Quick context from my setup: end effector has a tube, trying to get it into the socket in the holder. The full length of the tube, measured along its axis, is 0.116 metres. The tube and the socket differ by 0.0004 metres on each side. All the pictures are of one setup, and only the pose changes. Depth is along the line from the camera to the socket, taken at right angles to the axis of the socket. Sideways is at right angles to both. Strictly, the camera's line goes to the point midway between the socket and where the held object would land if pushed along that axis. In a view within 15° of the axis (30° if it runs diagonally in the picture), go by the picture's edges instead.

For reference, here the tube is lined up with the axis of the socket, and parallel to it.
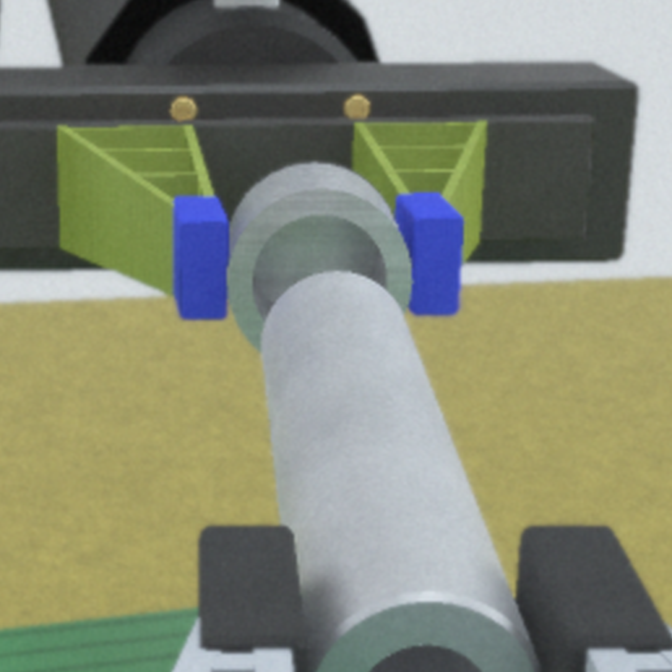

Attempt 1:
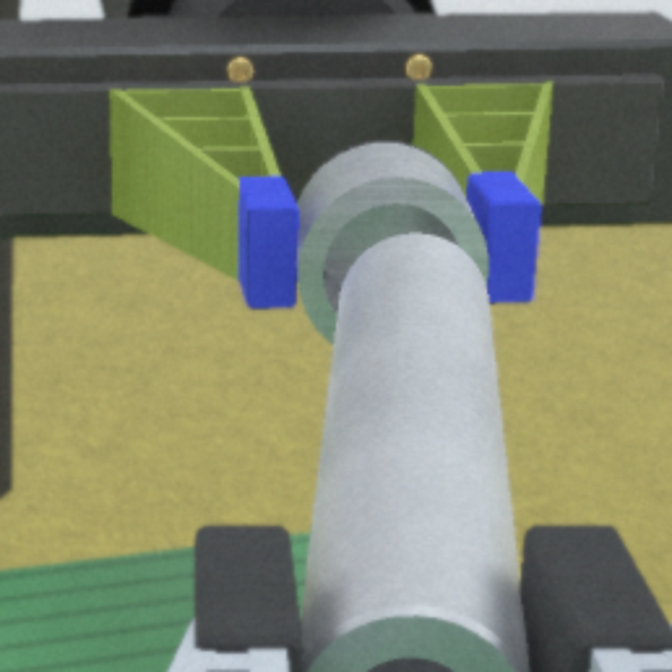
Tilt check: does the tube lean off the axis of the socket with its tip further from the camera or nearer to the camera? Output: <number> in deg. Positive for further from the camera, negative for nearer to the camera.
2

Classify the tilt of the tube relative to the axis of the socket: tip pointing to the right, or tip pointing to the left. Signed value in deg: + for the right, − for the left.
5

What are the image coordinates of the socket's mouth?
(392, 273)

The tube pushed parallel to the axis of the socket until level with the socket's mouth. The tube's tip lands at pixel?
(394, 247)

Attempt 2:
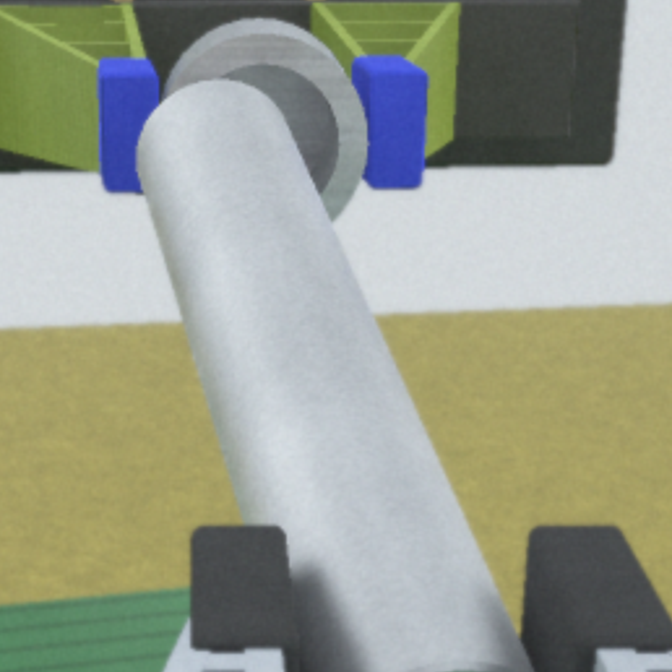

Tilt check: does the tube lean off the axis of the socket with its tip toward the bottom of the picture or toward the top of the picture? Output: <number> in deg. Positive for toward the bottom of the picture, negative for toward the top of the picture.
-17

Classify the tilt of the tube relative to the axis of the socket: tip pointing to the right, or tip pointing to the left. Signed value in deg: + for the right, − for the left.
-9

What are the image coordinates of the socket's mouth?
(261, 144)

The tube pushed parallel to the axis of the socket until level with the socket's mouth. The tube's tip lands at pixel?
(213, 141)

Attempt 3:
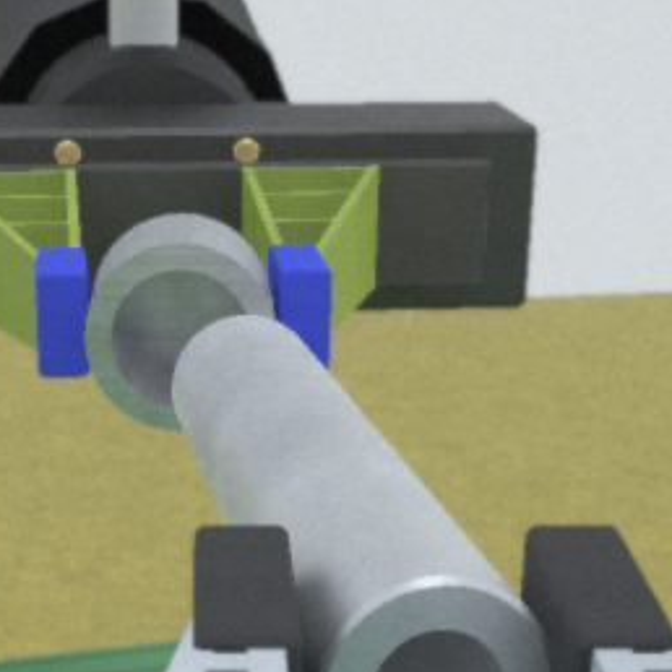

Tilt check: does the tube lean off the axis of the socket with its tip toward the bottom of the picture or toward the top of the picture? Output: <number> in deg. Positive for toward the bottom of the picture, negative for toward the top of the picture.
3

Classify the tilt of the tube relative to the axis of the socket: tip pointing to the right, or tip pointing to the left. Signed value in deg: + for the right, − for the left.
-7

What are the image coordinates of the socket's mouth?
(180, 339)

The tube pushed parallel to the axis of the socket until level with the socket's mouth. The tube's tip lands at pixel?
(241, 344)

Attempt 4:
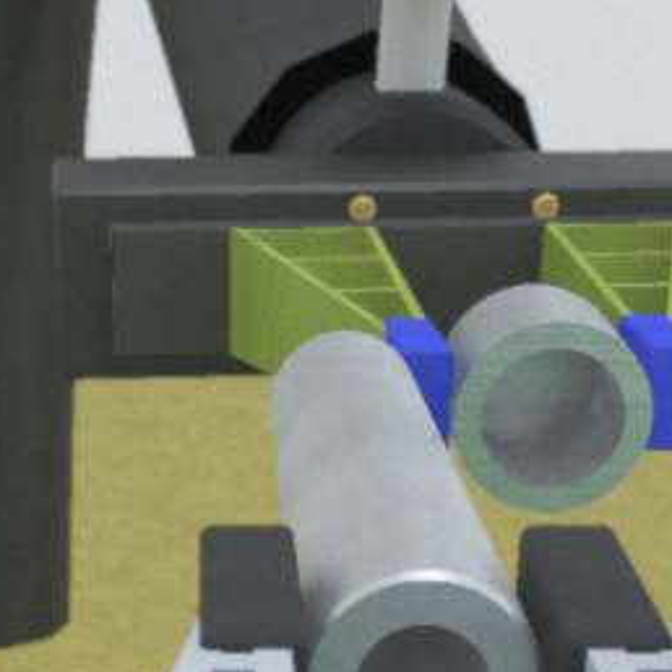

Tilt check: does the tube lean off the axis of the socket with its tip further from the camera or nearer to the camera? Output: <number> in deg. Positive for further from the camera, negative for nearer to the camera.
5

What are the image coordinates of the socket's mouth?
(553, 419)

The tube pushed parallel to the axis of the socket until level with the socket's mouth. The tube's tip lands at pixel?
(339, 386)

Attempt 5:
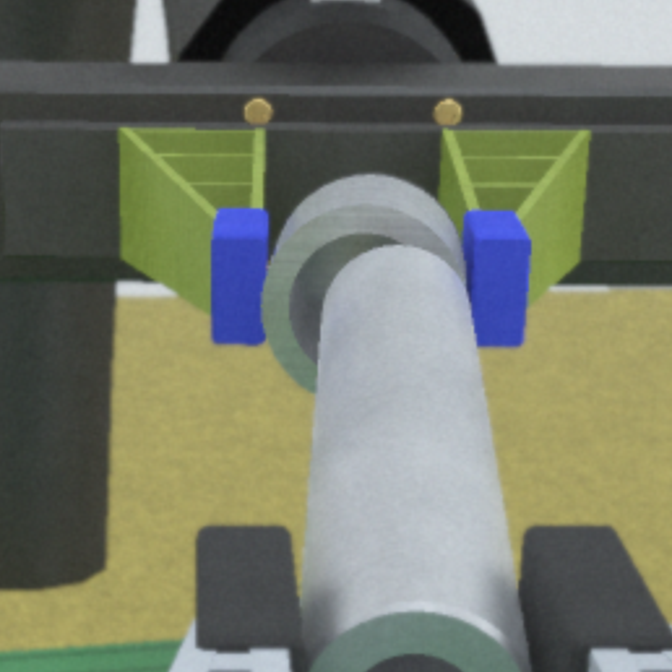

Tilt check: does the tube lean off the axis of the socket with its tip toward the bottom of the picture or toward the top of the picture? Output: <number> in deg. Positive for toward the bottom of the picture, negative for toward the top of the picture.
-2

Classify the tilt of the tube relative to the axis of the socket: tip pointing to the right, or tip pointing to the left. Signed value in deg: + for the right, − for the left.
-2

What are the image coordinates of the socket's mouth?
(363, 308)

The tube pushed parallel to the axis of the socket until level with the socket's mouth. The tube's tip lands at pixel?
(396, 307)

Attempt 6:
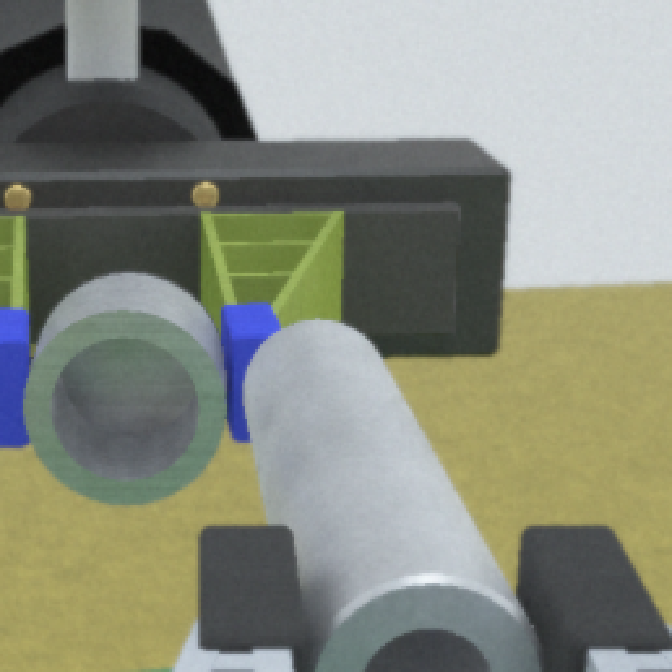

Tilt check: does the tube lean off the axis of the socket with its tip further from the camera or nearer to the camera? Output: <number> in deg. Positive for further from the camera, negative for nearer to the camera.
4

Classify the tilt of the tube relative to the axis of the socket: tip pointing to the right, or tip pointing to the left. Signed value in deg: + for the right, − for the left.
-1

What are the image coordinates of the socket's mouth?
(124, 410)

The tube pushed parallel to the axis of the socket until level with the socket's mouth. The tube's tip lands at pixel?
(314, 385)

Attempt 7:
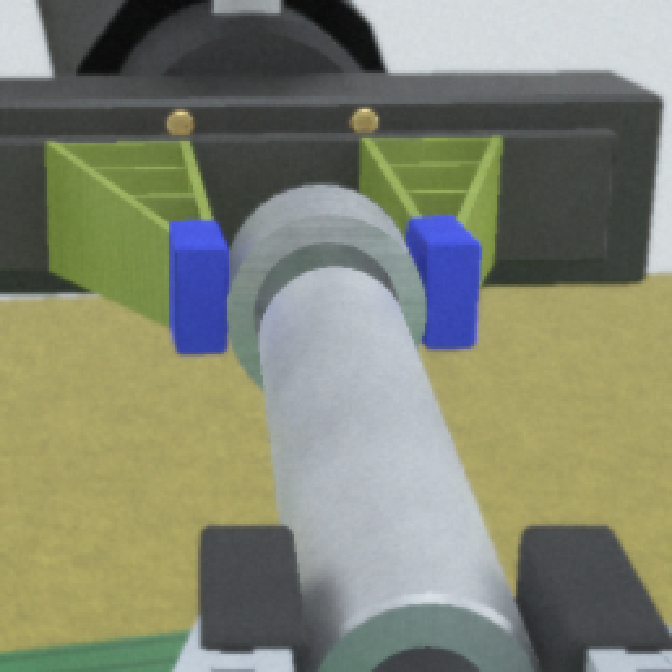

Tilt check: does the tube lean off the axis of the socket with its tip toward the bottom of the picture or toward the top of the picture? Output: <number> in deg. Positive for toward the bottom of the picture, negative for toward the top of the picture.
0

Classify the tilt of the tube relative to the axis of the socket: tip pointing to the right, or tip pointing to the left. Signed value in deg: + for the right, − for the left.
0

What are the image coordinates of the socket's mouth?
(326, 315)

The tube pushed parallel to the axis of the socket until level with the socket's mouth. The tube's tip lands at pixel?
(326, 315)
